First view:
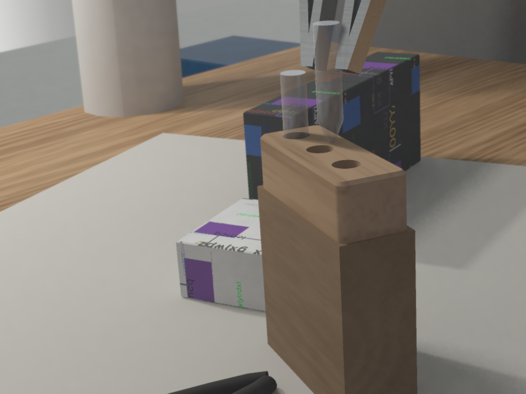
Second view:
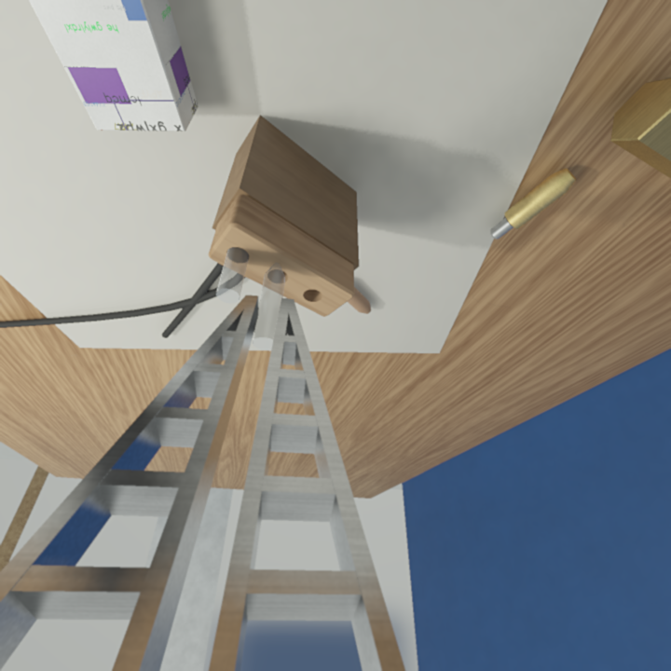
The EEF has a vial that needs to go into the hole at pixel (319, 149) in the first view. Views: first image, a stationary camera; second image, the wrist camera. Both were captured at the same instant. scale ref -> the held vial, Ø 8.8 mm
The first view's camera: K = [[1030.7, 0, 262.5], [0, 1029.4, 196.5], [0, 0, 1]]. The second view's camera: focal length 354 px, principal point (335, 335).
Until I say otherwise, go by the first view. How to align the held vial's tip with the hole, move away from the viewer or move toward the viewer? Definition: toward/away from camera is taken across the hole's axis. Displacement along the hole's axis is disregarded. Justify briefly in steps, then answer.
The first view: leading end at (331, 142), hole at (319, 149)
The second view: leading end at (276, 264), hole at (277, 276)
Let g be the gap along the axis, d the offset away from the first view's camera, and s the offset to the right in the first view
s ≈ 4.0 mm
In the first view it looks 2.1 mm out along the axis: 0.96 g + 0.29 d = 2.1
In the second view it looks -5.2 mm out along the axis: 0.73 g - 0.54 d - 0.42 s = -5.2
Solving: g = 0.2 mm, d = 6.7 mm
Answer: toward
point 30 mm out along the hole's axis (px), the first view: (316, 60)
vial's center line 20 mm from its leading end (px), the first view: (328, 85)
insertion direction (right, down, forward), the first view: [0.06, 0.94, 0.33]
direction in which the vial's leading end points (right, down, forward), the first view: [0.06, 0.94, 0.33]
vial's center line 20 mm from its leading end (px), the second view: (271, 300)
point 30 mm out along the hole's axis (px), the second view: (269, 331)
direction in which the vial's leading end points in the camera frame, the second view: [0.01, -0.83, 0.56]
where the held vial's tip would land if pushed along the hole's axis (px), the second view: (276, 264)
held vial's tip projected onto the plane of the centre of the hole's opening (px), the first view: (331, 142)
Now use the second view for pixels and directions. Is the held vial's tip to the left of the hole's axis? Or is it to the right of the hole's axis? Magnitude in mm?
left, 1.2 mm
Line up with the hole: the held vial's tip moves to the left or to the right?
right
